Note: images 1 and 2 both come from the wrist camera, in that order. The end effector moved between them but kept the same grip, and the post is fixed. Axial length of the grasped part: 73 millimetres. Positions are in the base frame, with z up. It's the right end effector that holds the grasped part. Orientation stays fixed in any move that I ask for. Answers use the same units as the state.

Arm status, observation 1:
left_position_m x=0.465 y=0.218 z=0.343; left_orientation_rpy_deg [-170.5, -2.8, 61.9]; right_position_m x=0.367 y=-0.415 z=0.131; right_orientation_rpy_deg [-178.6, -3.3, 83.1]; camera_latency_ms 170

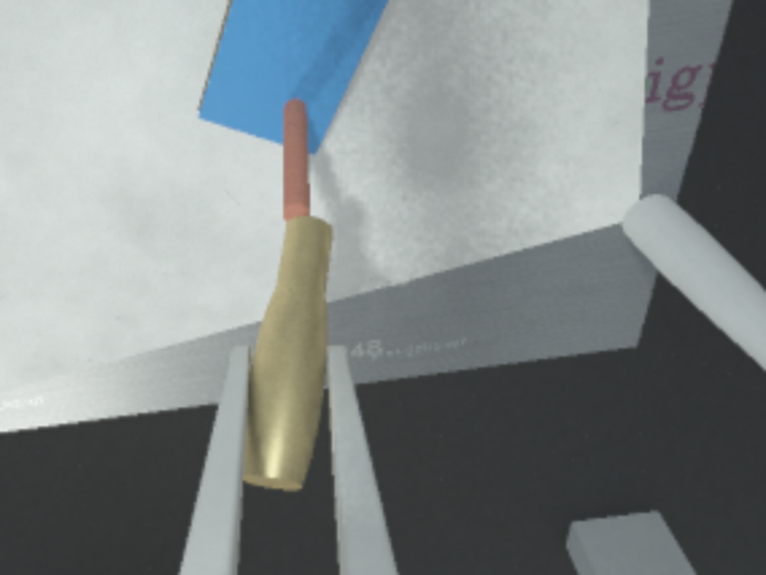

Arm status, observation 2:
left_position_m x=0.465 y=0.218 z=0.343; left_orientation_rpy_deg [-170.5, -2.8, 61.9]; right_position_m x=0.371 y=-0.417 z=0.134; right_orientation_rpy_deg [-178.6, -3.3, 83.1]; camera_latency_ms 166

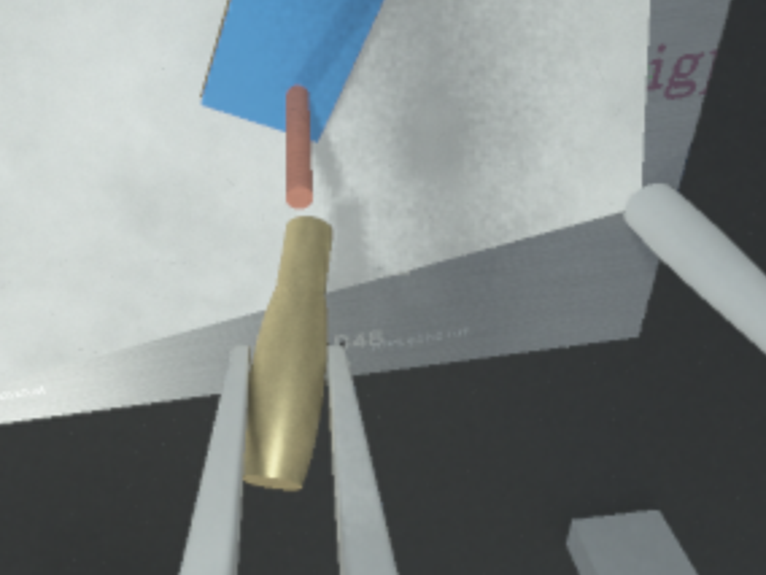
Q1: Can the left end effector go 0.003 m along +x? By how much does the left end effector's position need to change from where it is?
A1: x=0.003 y=0.000 z=0.000

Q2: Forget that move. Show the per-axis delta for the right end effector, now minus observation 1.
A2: x=0.004 y=-0.002 z=0.003
